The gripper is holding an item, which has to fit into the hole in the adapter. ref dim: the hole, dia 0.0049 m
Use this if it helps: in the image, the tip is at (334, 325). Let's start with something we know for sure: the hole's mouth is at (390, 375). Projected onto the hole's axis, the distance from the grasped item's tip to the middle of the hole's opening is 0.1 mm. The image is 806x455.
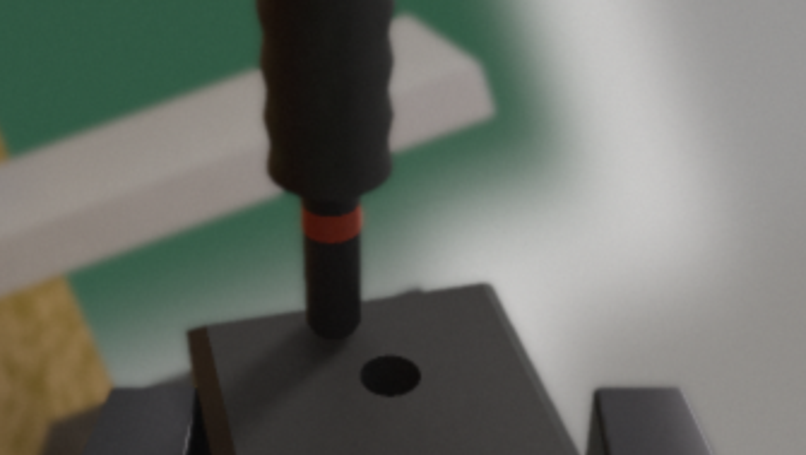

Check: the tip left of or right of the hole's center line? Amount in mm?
4.5 mm left

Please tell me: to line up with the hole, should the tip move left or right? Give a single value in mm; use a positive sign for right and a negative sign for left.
4.5

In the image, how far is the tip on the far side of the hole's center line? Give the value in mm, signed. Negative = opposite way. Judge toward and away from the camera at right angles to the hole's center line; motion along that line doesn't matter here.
6.0

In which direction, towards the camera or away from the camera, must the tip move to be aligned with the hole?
towards

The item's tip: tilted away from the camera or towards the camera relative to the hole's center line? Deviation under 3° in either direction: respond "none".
none

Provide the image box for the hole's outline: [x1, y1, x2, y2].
[359, 355, 420, 396]

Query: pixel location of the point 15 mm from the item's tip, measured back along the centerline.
(329, 169)

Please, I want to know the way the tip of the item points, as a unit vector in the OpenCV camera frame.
[-0.01, 0.75, 0.66]

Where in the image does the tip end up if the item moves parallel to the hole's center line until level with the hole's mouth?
(334, 326)
